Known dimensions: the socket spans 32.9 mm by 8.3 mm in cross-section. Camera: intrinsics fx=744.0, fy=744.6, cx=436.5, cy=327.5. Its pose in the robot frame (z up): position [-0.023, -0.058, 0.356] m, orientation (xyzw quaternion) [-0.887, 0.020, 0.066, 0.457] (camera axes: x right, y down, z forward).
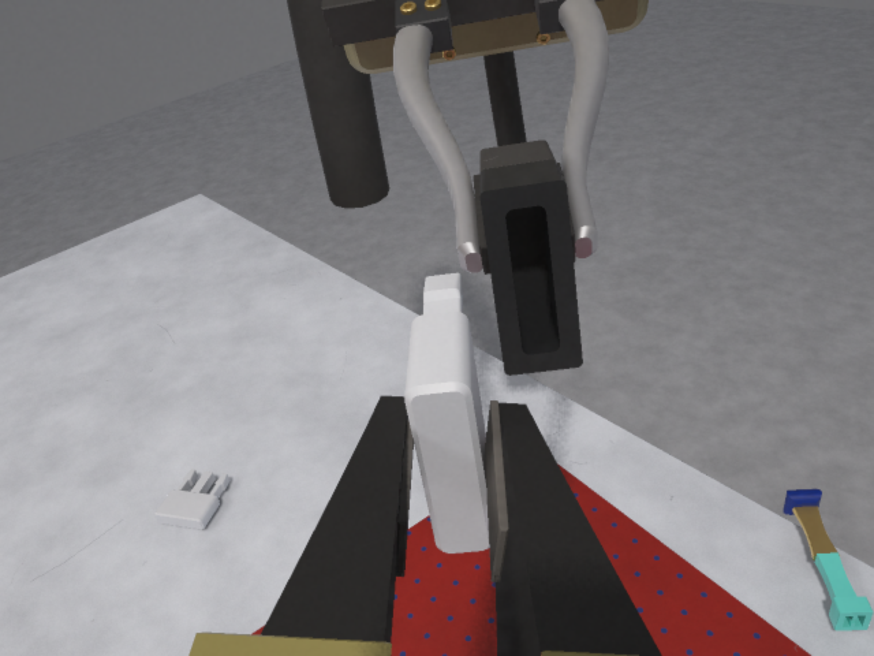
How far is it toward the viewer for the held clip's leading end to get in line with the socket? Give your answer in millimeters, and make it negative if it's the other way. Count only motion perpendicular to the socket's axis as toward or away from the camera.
6.5
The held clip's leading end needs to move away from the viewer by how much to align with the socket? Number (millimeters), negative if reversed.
-6.5
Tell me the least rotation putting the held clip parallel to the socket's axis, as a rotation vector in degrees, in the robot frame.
[-8, 0, -1]
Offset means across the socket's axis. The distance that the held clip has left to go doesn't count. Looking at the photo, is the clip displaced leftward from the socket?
Yes
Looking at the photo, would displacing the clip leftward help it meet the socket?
No
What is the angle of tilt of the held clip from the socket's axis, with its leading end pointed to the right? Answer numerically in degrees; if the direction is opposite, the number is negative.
-1.2
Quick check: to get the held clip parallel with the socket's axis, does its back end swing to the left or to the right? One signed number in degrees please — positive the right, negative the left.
-1.2
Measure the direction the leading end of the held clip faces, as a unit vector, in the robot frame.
[-0.01, 1.00, -0.06]
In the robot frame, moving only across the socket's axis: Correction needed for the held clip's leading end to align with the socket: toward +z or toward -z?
+z
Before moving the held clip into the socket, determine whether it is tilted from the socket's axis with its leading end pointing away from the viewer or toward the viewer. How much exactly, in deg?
toward, 8.0°
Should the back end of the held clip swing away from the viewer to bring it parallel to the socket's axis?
no
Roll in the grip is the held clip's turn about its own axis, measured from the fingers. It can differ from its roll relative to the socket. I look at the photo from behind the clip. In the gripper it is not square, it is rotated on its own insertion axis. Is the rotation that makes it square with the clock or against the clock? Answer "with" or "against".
with
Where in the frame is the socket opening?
[533, 283]
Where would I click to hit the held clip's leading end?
[452, 336]
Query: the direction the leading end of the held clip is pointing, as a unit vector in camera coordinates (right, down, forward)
[0.02, -0.53, 0.85]
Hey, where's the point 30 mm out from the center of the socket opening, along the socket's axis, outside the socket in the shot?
[545, 345]
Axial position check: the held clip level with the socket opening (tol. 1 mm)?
no
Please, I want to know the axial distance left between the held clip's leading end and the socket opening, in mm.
10.3 mm
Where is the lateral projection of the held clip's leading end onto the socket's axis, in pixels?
[537, 302]
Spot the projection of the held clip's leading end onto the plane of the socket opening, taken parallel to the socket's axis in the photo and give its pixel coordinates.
[454, 316]
